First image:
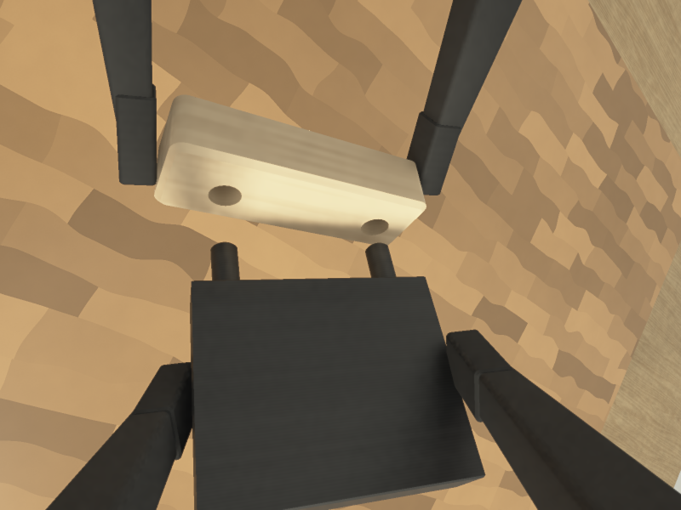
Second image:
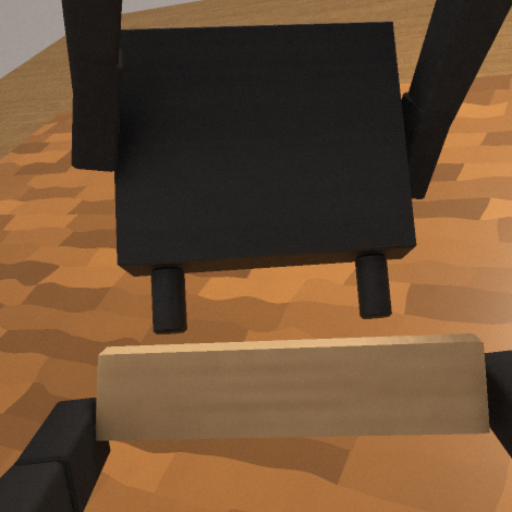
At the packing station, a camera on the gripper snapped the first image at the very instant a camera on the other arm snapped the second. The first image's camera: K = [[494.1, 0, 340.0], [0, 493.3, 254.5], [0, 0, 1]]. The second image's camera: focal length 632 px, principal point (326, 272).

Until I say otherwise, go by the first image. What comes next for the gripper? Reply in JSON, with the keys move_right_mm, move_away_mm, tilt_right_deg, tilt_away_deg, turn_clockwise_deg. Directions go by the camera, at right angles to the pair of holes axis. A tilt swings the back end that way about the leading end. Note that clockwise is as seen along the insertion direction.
{"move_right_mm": 1.4, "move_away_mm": -10.3, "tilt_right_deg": -3, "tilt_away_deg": 0, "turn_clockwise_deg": 12}
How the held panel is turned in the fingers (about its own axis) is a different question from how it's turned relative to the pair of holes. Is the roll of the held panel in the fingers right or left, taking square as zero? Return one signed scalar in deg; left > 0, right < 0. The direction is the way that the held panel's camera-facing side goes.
-16
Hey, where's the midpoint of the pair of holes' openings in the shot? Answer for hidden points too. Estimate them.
(305, 212)
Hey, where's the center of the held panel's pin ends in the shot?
(304, 248)
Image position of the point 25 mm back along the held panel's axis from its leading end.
(317, 327)
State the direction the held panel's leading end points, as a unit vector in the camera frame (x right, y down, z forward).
[-0.18, -0.84, 0.51]
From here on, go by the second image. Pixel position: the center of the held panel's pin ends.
(274, 325)
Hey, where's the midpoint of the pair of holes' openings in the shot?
(282, 344)
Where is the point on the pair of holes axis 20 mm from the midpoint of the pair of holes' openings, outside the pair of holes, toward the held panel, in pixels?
(280, 248)
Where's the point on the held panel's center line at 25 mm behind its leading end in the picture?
(267, 215)
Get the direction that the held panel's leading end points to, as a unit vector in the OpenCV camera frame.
[0.08, 0.98, -0.15]
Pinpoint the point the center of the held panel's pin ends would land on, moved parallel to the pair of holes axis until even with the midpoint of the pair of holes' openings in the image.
(275, 347)
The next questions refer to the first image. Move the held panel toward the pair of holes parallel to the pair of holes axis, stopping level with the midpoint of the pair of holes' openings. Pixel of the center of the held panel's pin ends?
(302, 233)
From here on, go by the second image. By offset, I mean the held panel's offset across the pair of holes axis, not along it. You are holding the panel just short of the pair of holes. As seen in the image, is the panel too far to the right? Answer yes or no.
No
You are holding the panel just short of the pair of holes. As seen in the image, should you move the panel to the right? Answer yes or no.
Yes
